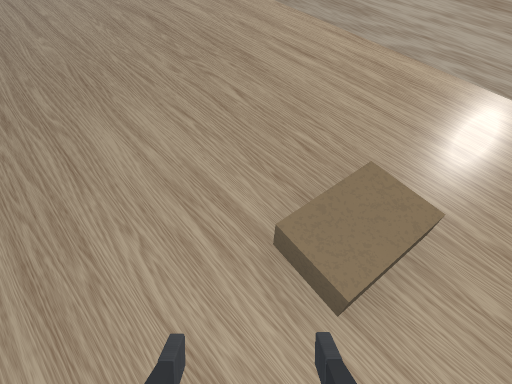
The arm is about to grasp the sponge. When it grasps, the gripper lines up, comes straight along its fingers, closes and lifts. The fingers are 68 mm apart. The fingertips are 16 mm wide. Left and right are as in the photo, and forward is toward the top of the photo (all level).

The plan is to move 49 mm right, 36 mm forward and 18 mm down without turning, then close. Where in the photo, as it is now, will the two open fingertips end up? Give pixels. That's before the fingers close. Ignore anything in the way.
(274, 293) and (378, 292)

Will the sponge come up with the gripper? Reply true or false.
false
